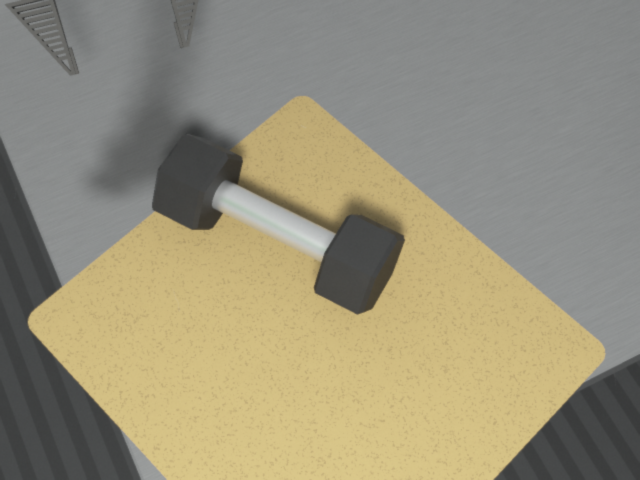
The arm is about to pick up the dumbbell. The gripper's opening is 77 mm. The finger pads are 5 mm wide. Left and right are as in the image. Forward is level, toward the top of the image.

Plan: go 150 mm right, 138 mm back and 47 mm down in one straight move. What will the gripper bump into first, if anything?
The dumbbell
